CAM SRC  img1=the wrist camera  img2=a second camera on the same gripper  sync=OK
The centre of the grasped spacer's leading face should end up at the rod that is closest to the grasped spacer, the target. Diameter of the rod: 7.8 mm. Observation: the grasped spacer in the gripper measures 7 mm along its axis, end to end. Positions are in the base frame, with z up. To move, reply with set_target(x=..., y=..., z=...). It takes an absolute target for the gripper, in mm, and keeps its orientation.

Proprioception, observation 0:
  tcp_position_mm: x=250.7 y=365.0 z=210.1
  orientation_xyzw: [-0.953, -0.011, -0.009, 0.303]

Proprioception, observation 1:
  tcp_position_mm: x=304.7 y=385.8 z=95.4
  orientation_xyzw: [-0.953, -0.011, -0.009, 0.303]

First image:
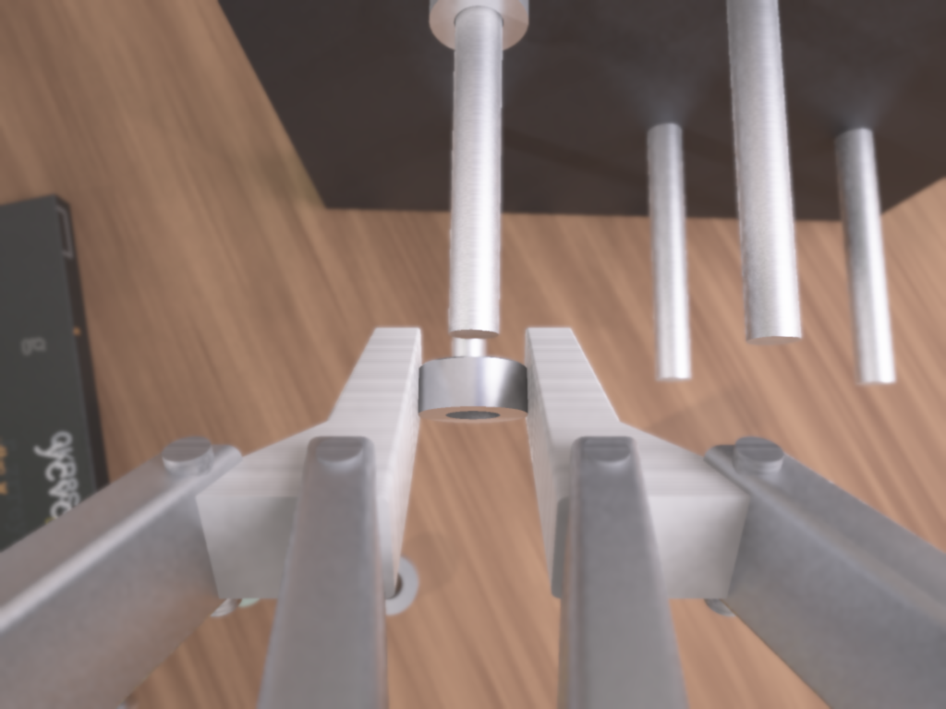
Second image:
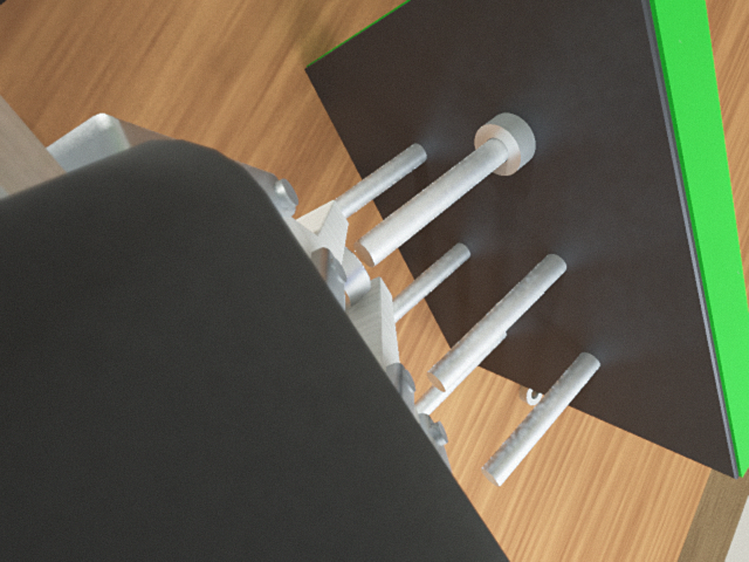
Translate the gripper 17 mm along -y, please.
set_target(x=304.7, y=368.8, z=95.4)
